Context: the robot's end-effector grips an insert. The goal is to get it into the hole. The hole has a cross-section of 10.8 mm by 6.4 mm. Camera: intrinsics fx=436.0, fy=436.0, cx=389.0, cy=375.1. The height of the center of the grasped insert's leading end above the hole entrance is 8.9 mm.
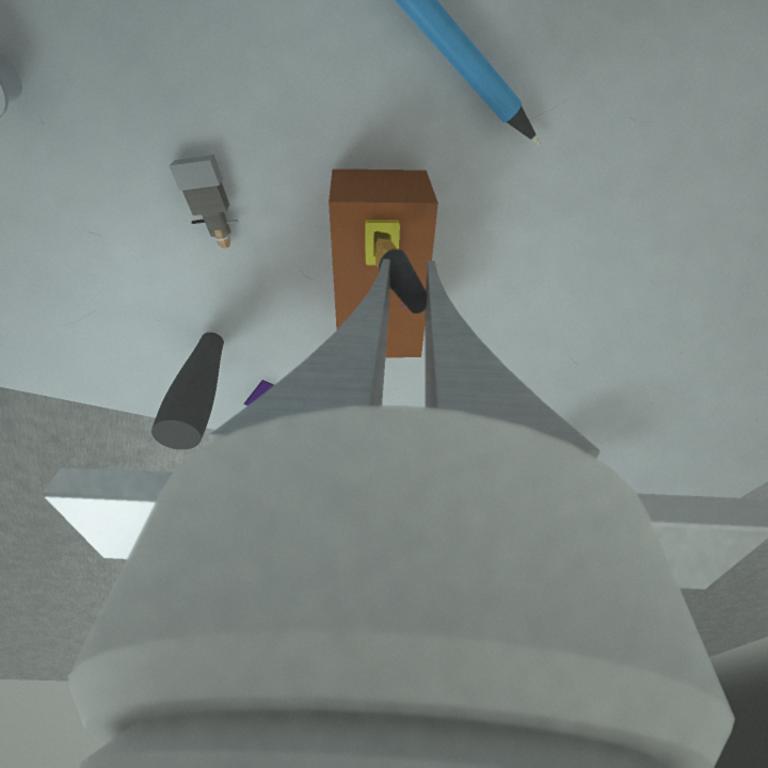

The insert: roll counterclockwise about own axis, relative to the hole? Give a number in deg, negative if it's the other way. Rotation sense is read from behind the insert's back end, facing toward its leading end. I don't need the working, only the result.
-2
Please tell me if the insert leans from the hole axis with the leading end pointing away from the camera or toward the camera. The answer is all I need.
Toward
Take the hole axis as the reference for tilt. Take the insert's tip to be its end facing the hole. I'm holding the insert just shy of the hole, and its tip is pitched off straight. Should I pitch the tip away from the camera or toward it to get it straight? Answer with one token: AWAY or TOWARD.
AWAY
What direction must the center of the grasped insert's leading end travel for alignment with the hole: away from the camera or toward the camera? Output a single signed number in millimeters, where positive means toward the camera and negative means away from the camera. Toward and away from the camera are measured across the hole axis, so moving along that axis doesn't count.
-2.0
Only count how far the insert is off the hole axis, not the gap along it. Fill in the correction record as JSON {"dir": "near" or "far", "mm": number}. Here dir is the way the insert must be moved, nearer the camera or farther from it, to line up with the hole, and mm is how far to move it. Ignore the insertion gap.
{"dir": "far", "mm": 2.0}
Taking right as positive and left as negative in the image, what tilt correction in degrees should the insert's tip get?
16°
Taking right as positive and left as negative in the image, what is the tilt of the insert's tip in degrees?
-16°
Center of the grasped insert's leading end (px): (383, 250)
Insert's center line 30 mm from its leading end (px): (412, 293)
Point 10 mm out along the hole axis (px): (383, 257)
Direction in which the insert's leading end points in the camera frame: [-0.33, -0.65, 0.68]
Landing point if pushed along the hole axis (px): (381, 239)
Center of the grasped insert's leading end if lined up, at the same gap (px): (383, 255)
